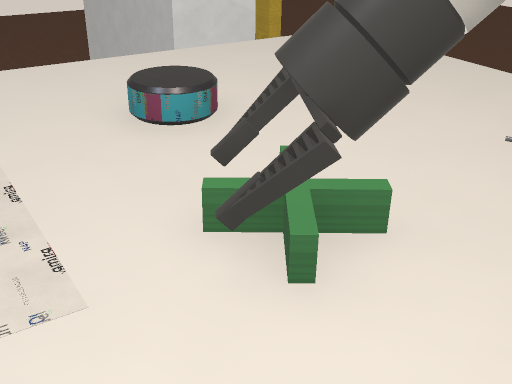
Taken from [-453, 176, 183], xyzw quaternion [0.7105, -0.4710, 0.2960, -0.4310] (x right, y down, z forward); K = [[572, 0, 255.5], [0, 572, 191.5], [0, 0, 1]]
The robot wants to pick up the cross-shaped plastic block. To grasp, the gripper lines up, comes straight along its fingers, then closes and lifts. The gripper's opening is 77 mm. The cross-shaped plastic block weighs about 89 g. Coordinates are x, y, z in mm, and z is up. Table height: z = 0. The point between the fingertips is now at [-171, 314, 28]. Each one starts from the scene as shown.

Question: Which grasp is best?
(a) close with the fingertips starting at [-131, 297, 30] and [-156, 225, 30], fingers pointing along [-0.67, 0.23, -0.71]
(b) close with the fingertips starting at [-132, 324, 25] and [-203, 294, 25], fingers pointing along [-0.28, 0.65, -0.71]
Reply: (b)

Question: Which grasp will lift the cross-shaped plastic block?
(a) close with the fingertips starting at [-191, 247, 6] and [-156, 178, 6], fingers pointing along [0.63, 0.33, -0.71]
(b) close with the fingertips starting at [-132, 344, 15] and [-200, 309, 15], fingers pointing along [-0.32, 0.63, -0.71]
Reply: (b)

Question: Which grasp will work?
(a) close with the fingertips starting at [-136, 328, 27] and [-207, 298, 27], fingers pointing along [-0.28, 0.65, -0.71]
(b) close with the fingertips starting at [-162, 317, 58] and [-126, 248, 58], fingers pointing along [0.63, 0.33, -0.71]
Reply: (a)

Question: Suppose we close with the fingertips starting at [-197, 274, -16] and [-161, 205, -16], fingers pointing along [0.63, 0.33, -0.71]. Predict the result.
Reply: A finger hits the table on the way in.

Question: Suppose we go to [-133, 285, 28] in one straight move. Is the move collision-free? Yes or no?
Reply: No
